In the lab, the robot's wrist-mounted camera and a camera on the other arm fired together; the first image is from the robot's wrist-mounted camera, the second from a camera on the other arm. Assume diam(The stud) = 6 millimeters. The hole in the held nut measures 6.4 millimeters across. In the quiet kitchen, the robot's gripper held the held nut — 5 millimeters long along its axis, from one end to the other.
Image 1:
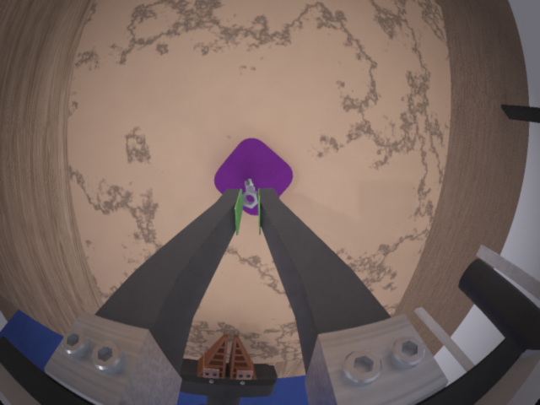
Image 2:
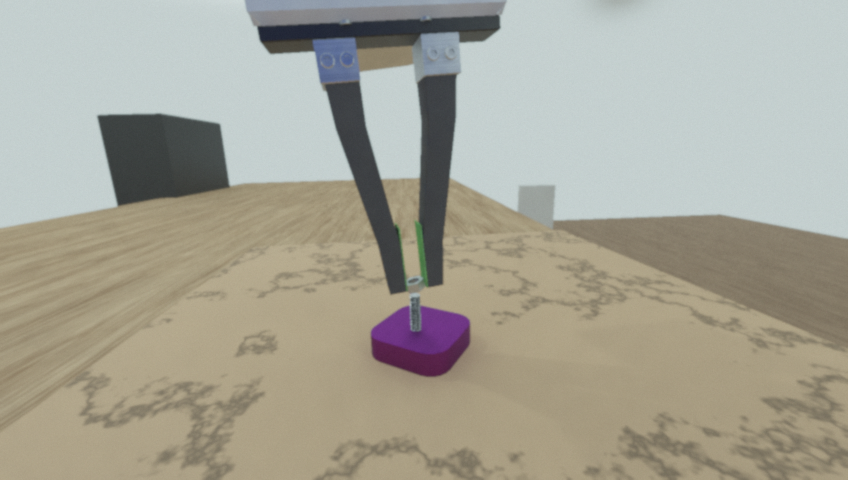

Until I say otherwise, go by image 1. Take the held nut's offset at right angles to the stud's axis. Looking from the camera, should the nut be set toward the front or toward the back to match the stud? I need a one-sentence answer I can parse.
It should be set toward the front.
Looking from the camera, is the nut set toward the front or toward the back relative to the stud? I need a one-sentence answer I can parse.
It is set toward the back.
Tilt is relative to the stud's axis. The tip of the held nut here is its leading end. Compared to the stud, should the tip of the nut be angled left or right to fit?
Left.
